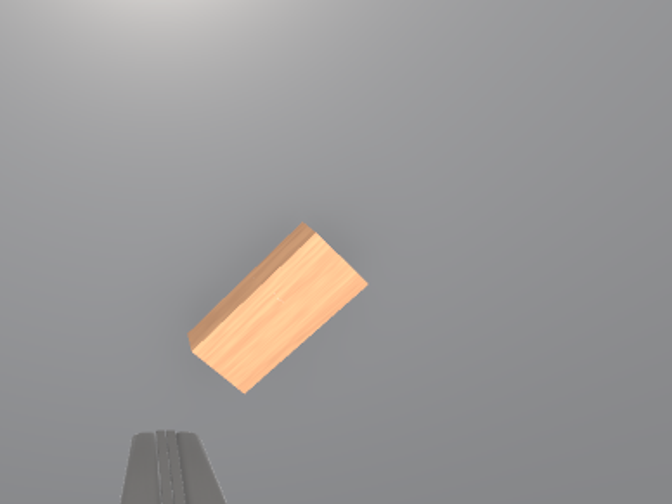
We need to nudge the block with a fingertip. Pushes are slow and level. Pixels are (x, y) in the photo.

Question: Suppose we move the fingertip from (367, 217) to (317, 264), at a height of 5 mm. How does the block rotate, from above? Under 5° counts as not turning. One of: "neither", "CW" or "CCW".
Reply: neither
